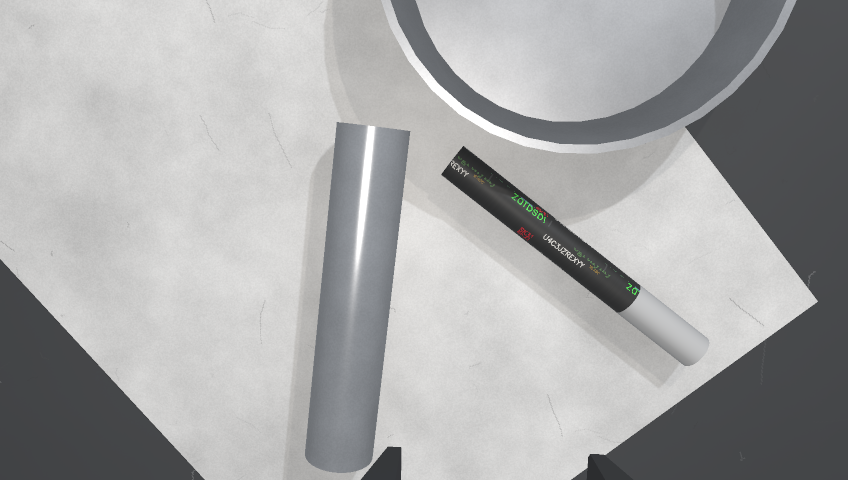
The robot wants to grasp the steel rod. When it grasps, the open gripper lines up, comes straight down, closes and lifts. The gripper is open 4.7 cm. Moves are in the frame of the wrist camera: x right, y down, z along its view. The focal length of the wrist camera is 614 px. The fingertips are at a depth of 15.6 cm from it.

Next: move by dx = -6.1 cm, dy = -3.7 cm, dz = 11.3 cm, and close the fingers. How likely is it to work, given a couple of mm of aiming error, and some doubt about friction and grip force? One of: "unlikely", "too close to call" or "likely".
unlikely

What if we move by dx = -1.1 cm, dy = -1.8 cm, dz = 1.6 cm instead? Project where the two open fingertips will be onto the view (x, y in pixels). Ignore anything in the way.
[365, 390] and [532, 396]

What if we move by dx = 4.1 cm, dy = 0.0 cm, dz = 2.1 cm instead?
[545, 447] and [710, 453]

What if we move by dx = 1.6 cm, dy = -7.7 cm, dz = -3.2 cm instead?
[472, 158] and [707, 163]
